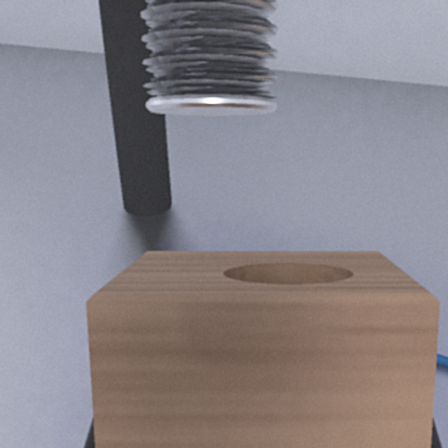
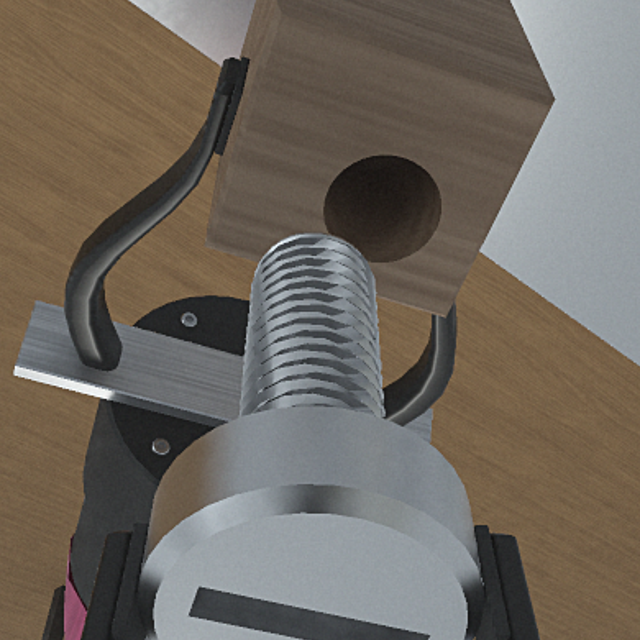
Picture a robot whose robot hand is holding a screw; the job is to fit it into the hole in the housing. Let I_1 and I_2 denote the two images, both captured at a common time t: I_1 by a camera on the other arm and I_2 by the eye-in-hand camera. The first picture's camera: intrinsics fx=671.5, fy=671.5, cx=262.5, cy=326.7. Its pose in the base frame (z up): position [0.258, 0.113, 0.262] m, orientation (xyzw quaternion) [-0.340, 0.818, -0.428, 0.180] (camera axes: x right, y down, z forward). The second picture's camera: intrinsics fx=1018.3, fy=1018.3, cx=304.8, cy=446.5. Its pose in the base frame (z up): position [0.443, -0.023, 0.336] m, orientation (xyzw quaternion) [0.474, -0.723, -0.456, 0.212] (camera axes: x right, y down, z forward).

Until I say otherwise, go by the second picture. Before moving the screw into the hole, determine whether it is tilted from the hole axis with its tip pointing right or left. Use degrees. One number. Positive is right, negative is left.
0.0

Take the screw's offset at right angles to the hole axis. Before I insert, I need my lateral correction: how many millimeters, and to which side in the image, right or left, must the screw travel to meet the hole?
12.3 mm, right

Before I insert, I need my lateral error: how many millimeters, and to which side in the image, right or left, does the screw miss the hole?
12.3 mm, left

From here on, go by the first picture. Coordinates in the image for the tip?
[212, 111]

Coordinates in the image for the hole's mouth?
[288, 272]

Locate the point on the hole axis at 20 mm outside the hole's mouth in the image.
[289, 145]

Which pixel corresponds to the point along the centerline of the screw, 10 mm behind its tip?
[210, 39]

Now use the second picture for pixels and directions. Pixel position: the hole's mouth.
[382, 210]

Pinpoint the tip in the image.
[313, 283]

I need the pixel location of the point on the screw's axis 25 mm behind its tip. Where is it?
[312, 376]

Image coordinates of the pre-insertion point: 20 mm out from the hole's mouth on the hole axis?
[388, 268]

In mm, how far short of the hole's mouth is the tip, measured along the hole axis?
24.8 mm

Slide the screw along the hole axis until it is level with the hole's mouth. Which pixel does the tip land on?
[313, 211]

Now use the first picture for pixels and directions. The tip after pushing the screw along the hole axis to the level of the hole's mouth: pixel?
[214, 276]

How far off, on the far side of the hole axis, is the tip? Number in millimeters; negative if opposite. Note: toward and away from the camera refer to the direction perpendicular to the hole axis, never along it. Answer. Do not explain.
-3.8
